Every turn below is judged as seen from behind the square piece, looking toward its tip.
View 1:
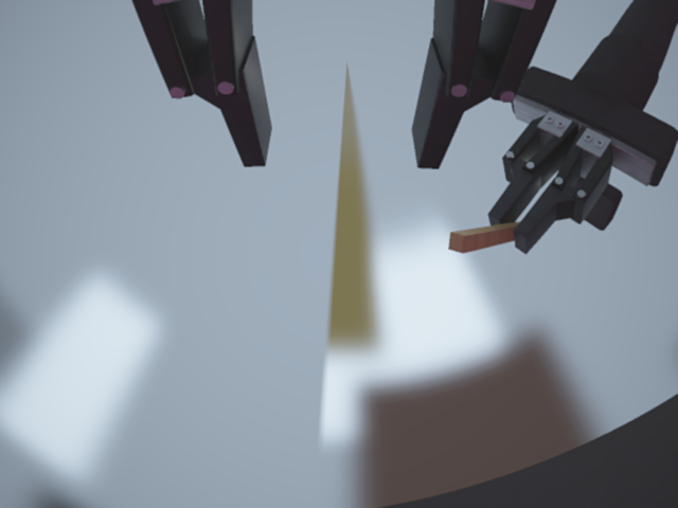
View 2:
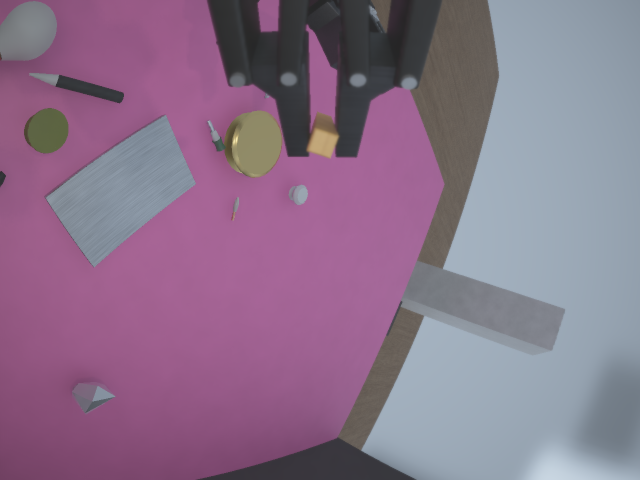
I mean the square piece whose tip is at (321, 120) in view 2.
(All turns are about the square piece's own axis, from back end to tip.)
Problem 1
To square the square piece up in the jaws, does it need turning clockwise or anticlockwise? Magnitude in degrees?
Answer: Anticlockwise, 19 deg

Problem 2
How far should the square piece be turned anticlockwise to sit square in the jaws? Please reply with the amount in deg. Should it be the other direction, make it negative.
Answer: 19

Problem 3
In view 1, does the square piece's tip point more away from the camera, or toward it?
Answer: Toward
